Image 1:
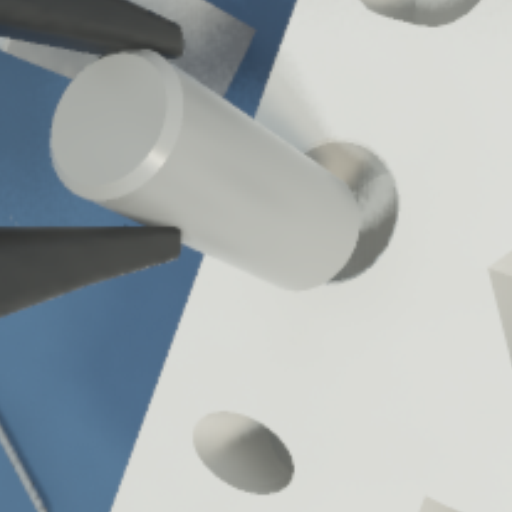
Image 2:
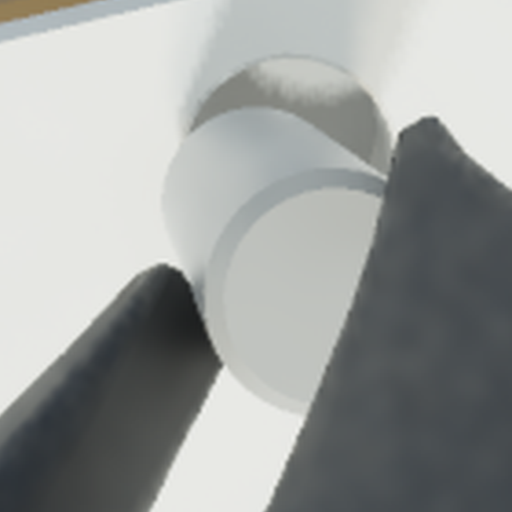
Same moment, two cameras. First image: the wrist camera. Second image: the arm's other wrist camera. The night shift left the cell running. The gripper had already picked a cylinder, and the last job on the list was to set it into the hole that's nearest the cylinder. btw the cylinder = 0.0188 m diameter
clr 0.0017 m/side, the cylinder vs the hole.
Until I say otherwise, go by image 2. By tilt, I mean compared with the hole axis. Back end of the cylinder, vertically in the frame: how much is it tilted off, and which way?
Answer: 3°, up
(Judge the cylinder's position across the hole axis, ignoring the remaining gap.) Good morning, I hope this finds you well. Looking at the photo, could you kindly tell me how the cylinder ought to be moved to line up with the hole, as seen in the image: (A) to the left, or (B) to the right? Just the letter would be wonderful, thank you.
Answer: B
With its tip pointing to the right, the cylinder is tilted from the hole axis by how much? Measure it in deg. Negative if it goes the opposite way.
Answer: -6
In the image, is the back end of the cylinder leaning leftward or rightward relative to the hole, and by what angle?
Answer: Rightward, 6°
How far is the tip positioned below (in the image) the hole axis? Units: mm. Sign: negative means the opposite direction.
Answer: +2.2
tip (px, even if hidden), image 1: [306, 232]
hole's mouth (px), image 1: [330, 210]
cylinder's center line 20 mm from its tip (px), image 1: [237, 192]
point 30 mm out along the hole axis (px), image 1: [224, 172]
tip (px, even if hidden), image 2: [254, 198]
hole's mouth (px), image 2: [290, 164]
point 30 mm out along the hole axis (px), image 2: [301, 227]
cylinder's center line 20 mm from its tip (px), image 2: [280, 232]
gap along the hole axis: 6.7 mm
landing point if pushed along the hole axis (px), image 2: [253, 185]
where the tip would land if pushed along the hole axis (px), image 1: [328, 238]
